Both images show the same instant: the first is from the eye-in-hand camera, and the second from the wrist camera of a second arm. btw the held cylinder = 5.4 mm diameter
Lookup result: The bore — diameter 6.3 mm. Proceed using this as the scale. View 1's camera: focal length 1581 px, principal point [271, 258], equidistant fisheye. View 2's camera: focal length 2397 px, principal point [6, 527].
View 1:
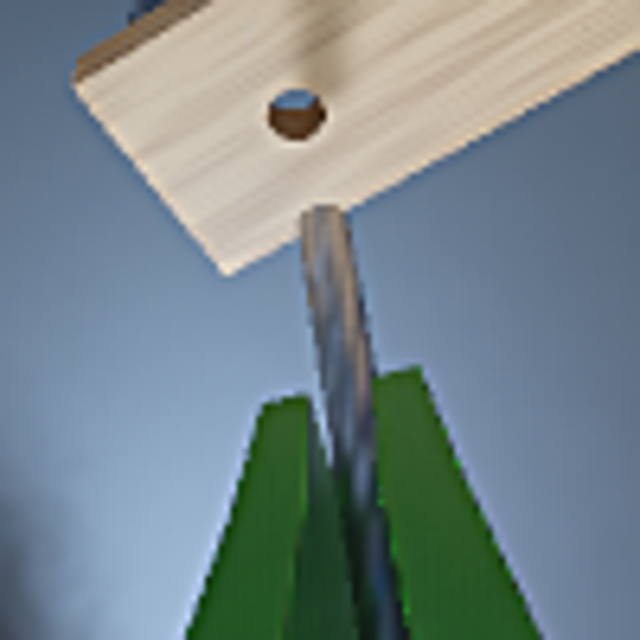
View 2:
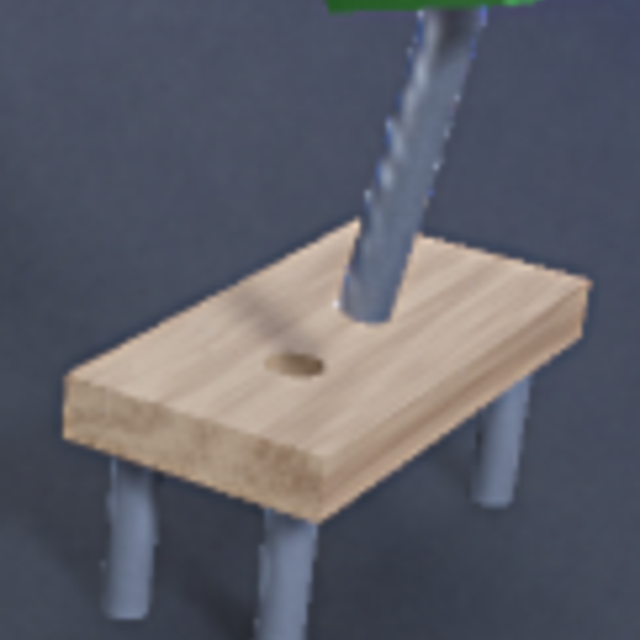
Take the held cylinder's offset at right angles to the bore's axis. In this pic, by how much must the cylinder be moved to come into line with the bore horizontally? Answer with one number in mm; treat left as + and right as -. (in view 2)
+6.1 mm
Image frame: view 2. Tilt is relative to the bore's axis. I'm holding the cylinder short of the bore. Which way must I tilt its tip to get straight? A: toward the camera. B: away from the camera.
A
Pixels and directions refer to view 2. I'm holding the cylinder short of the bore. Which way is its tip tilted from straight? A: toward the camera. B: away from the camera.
B
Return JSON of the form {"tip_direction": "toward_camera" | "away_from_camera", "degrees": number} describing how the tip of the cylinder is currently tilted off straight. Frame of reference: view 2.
{"tip_direction": "away_from_camera", "degrees": 8}
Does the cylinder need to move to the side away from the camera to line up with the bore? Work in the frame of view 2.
Yes
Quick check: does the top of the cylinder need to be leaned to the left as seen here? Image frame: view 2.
Yes.
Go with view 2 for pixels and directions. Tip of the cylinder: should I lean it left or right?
Right.
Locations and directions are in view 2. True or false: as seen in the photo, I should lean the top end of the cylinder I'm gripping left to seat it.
True
